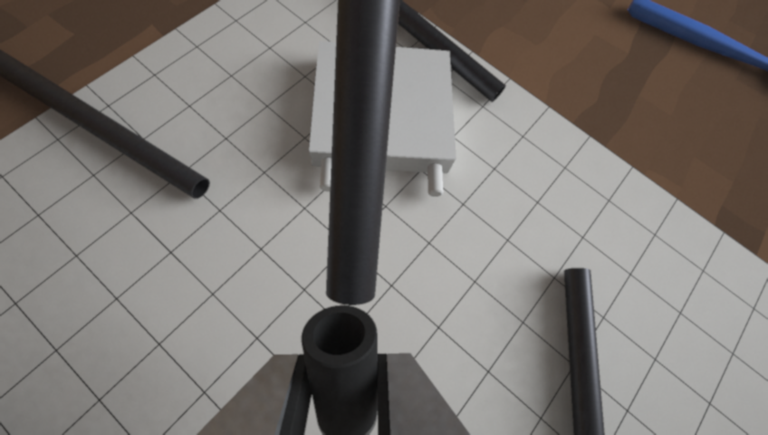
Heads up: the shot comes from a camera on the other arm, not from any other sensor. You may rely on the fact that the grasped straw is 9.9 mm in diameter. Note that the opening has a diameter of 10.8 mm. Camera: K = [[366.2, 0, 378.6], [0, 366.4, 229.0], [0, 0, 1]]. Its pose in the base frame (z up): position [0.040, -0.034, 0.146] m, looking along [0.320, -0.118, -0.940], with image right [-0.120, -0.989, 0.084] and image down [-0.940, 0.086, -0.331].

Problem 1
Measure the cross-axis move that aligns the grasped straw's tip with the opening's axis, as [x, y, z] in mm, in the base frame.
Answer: [-2.0, 2.9, 1.4]

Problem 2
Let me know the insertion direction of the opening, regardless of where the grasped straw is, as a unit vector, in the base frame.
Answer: [-0.56, 0.00, -0.83]

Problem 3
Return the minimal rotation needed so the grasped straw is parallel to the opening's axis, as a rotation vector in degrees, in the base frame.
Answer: [-6, -19, 4]

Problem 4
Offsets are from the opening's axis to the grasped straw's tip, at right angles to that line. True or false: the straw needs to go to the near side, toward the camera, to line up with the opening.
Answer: True

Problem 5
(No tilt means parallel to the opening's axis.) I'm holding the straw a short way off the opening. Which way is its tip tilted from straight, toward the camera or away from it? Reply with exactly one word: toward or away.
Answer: toward

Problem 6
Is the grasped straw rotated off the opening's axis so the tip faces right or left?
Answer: left

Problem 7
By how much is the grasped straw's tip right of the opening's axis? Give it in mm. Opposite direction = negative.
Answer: +2.9

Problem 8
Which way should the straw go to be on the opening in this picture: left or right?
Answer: left

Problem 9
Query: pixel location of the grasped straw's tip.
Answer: (350, 293)

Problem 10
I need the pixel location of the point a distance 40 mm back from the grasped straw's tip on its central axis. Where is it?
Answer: (364, 77)

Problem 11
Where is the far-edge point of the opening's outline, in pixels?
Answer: (338, 312)

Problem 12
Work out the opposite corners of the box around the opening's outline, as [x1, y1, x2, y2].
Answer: [313, 312, 365, 355]

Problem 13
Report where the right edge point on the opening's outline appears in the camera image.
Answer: (365, 329)

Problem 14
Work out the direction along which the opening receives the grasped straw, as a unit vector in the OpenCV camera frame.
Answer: [0.00, 0.80, 0.60]

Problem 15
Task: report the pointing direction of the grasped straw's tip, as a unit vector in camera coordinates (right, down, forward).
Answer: [-0.08, 0.95, 0.29]

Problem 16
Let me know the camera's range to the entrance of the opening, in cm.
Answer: 7.9 cm

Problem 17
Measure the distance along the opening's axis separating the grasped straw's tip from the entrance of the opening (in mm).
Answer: 8.7 mm

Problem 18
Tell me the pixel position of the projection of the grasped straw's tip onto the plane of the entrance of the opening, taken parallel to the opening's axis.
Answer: (352, 321)

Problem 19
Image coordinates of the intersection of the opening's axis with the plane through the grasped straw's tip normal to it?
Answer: (336, 304)

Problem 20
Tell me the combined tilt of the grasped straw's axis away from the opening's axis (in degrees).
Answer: 20°
